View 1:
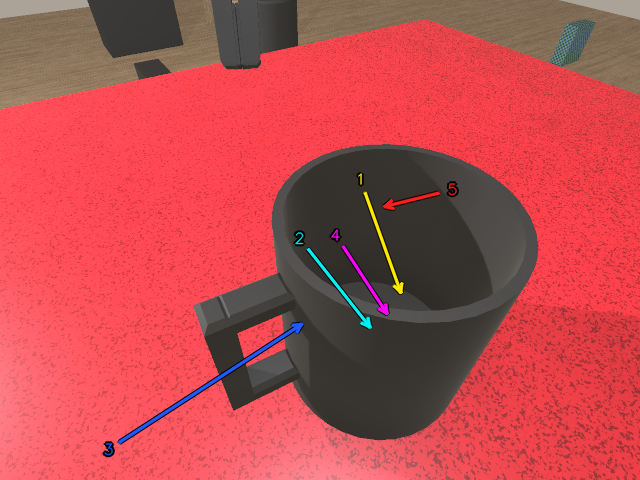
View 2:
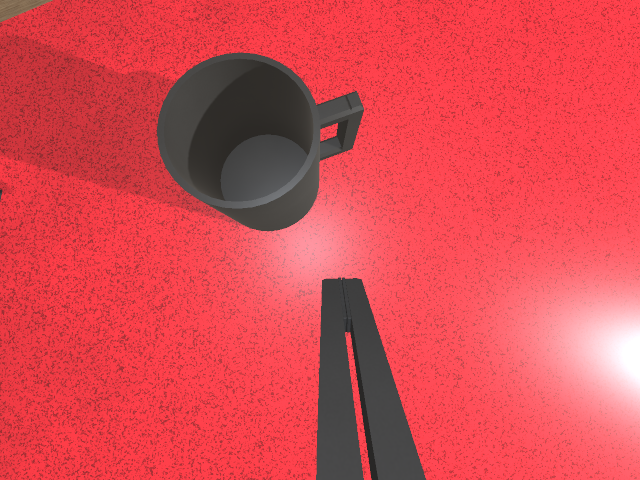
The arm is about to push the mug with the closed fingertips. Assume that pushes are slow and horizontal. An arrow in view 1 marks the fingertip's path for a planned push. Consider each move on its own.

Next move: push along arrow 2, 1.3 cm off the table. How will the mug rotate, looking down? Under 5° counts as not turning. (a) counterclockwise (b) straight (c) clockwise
c

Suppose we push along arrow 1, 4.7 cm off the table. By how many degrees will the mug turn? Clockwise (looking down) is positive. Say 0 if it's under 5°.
14

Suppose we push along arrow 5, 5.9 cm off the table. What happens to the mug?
It slides, and turns counterclockwise by about 15° (seen from above).
